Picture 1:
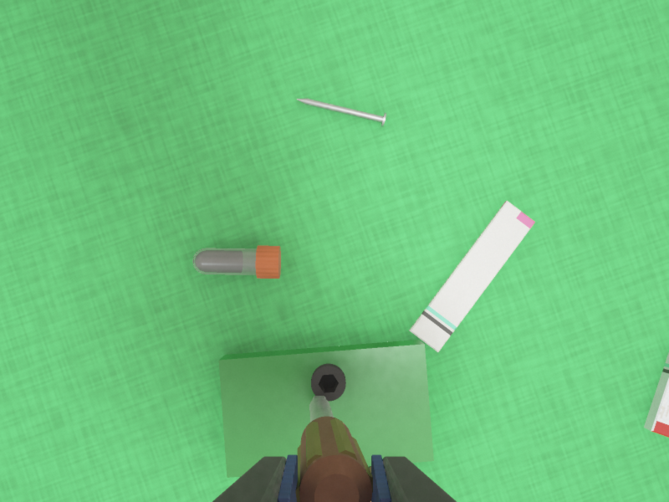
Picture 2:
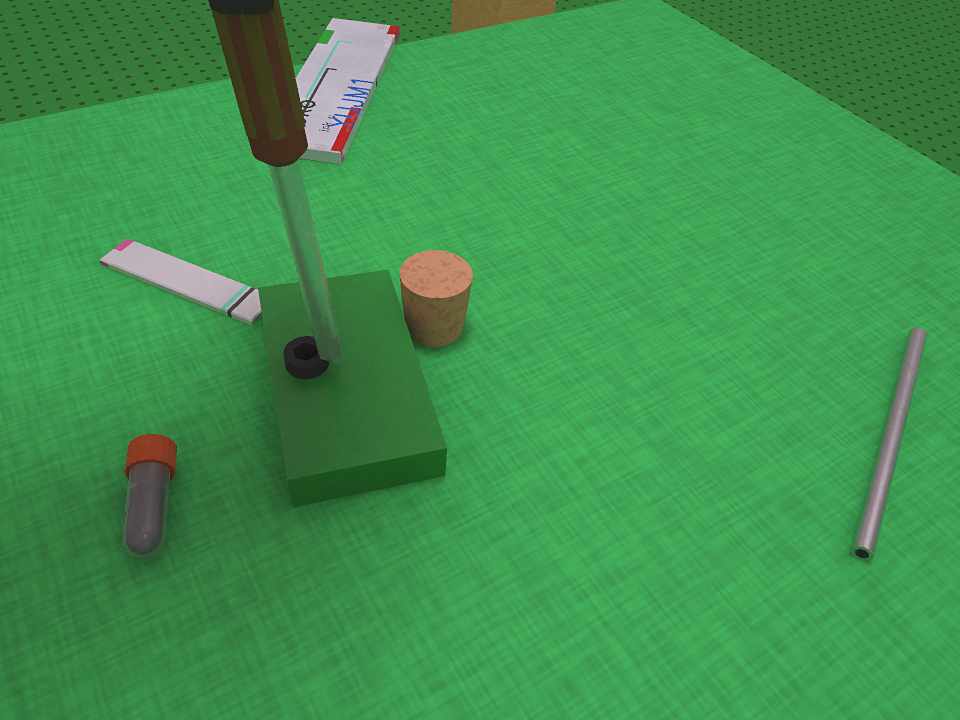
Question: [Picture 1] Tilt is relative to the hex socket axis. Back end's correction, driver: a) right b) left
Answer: b
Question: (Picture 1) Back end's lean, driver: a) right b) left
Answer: a
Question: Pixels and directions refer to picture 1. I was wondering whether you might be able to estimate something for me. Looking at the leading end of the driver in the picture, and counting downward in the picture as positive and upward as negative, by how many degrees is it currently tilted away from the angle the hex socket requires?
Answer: +5°
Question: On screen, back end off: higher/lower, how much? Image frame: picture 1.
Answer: Higher, 5°
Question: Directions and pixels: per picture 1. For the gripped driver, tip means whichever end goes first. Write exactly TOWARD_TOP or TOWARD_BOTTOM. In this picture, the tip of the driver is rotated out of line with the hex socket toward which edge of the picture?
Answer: TOWARD_BOTTOM
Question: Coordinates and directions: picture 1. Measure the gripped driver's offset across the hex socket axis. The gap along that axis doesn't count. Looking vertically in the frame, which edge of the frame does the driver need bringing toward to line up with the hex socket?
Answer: The top edge
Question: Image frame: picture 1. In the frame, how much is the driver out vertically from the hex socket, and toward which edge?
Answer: 8.4 mm, toward the bottom edge
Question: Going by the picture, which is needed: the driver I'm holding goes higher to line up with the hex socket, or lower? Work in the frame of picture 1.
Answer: higher
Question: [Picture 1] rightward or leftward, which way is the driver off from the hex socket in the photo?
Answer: leftward
